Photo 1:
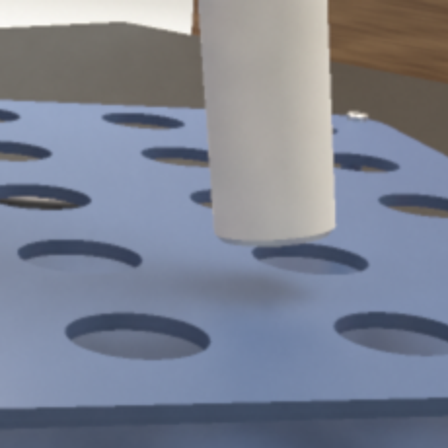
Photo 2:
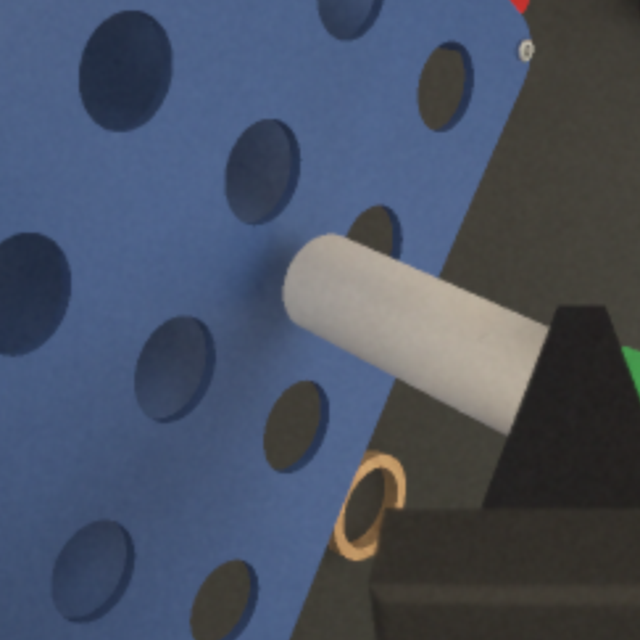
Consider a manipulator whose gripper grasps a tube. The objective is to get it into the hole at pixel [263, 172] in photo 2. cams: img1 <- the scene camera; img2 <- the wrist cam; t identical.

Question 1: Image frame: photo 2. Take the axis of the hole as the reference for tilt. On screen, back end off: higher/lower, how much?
Lower, 5.6°

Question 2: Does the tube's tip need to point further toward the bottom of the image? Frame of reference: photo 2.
Yes

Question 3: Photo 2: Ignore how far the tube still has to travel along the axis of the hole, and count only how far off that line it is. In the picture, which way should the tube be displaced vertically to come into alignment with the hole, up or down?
Up

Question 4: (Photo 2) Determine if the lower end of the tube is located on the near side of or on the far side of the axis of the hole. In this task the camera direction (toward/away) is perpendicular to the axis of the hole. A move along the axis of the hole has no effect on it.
far side

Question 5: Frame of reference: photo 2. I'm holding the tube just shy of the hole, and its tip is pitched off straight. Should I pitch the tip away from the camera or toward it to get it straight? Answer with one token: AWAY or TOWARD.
TOWARD

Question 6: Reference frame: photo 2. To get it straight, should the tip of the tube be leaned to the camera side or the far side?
Lean it 7.7° to the camera side.
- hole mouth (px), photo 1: (310, 258)
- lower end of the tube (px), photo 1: (275, 235)
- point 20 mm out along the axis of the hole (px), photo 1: (325, 125)
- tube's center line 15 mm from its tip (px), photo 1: (269, 124)
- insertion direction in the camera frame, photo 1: [-0.10, 0.91, 0.40]
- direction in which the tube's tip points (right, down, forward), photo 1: [0.05, 0.94, 0.34]
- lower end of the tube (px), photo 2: (319, 280)
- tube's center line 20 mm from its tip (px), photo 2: (396, 317)
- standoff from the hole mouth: 7.5 mm
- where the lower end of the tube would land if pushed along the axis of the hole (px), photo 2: (287, 270)
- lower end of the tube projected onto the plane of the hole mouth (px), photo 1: (269, 288)
